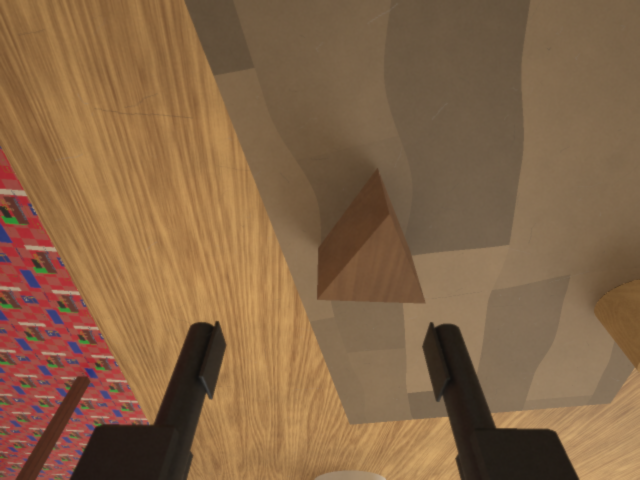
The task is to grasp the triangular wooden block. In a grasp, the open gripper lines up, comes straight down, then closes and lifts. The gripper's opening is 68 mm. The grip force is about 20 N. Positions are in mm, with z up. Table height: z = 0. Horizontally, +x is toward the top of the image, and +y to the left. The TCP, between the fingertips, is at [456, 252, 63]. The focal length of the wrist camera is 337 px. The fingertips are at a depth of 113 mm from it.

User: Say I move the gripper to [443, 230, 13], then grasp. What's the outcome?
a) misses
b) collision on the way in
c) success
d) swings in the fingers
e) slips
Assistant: c

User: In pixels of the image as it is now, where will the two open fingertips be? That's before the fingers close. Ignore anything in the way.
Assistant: [299, 260] and [443, 260]

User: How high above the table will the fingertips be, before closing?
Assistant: 13 mm
